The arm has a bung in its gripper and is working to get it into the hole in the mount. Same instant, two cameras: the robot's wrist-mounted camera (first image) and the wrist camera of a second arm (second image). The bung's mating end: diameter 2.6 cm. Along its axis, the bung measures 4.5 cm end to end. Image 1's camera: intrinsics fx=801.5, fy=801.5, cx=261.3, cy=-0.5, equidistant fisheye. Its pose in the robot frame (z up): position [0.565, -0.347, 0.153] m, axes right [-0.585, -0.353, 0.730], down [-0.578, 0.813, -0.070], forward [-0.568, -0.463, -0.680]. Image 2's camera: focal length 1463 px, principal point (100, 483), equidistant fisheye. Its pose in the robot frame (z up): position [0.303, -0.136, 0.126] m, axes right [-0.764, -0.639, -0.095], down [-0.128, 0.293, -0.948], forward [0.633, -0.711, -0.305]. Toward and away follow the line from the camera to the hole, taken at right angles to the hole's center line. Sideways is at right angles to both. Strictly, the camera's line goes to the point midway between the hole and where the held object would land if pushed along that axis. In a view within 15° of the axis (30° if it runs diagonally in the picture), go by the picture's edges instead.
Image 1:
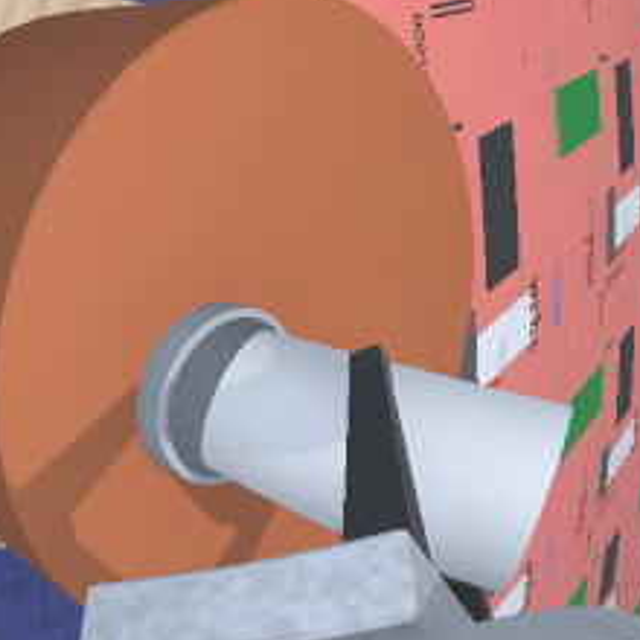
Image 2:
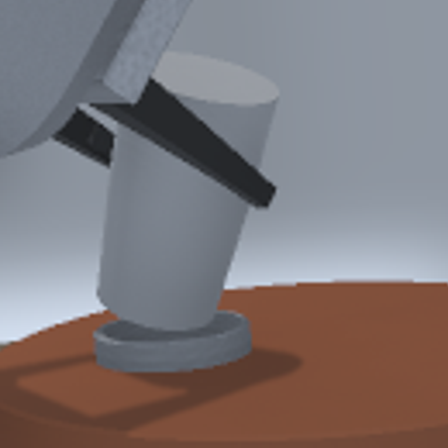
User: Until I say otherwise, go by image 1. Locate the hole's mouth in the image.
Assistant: (234, 399)
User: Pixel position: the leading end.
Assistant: (241, 400)
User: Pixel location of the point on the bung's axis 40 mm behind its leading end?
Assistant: (505, 491)
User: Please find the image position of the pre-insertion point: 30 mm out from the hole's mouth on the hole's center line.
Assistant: (399, 453)
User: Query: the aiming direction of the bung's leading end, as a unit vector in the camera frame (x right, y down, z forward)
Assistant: [-0.88, -0.17, 0.44]
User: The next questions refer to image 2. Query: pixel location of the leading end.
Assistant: (156, 302)
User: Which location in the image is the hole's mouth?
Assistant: (171, 325)
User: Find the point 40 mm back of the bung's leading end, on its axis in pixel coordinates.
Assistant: (197, 102)
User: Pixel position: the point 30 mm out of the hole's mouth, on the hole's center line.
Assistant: (157, 166)
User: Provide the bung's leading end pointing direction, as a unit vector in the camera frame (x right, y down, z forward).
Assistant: [-0.17, 0.83, 0.54]
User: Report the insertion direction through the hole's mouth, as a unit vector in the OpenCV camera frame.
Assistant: [0.09, 0.95, 0.31]
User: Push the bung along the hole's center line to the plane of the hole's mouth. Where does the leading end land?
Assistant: (158, 324)
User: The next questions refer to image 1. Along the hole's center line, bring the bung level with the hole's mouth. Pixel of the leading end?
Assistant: (221, 392)
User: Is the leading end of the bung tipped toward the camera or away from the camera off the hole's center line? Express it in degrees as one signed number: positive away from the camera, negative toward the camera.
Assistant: -21
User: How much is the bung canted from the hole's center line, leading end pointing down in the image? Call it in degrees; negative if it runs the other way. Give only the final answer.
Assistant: -2
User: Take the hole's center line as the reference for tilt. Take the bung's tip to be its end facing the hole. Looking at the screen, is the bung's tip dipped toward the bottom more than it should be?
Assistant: No
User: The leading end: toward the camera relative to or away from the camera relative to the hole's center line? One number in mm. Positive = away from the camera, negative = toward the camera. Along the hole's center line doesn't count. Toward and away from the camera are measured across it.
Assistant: -3
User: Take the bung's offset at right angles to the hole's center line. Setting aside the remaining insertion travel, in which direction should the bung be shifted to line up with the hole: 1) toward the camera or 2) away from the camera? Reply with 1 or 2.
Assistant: 2
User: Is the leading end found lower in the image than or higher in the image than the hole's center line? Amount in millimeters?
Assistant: 0 mm
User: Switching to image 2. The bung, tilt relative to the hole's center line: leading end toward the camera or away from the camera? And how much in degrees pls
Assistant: away, 15°
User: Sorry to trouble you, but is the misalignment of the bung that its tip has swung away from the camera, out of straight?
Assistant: Yes
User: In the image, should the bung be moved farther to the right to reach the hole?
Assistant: Yes
